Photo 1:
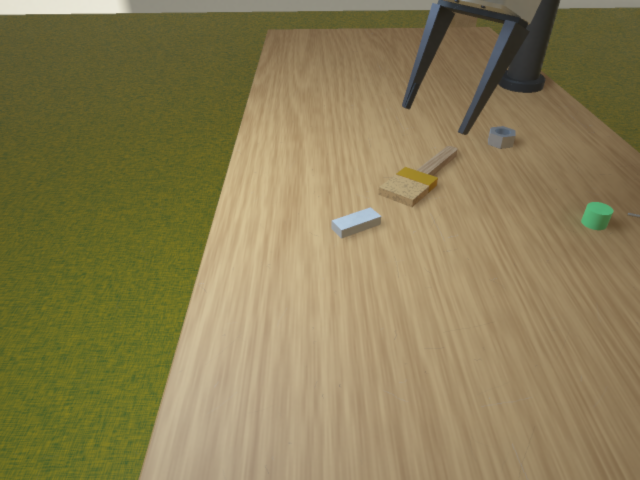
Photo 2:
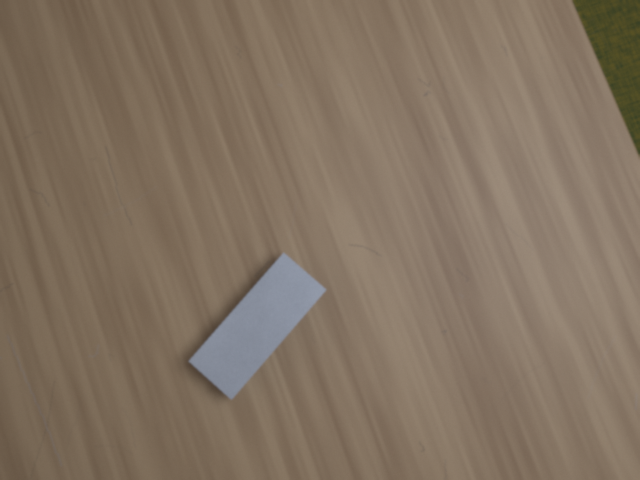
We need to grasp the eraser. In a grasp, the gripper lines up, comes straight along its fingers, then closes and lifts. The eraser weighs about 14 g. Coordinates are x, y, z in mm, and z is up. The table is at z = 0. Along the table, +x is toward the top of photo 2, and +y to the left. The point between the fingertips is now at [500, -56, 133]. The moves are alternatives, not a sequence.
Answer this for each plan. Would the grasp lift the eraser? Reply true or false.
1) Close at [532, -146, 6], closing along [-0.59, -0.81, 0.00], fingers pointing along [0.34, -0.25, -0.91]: true
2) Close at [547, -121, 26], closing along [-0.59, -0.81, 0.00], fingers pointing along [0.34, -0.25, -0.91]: false
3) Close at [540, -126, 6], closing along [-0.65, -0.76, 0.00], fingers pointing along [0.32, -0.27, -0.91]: true
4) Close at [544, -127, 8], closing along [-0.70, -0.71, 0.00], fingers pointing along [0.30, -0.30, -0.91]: true
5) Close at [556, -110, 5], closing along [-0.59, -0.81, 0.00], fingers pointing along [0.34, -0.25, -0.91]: true
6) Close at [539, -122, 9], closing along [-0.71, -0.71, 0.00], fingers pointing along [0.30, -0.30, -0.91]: true
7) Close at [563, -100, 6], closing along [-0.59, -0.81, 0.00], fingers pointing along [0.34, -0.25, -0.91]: false
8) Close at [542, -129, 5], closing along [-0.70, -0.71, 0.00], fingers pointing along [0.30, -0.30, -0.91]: true
